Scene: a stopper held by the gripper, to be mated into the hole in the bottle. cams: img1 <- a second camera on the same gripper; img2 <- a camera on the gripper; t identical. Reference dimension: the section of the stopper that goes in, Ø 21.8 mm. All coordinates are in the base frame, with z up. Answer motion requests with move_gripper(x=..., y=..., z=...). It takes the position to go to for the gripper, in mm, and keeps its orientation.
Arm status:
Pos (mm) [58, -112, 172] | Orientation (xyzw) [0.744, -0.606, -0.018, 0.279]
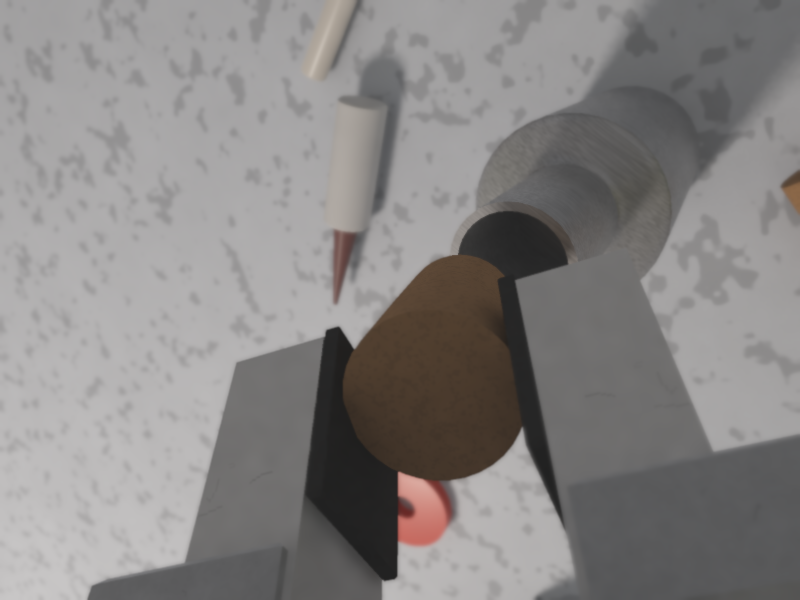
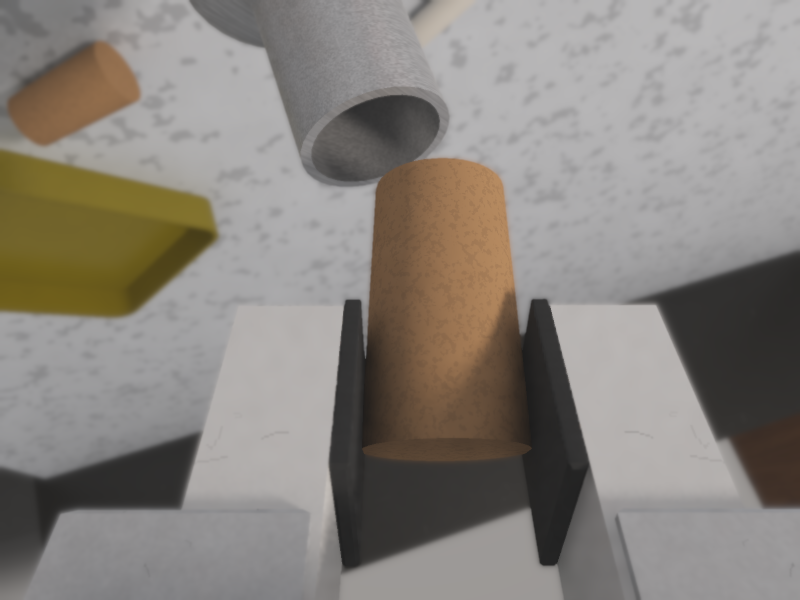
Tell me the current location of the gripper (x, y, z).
[58, -112, 172]
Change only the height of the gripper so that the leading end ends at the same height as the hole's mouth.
move_gripper(x=58, y=-112, z=158)
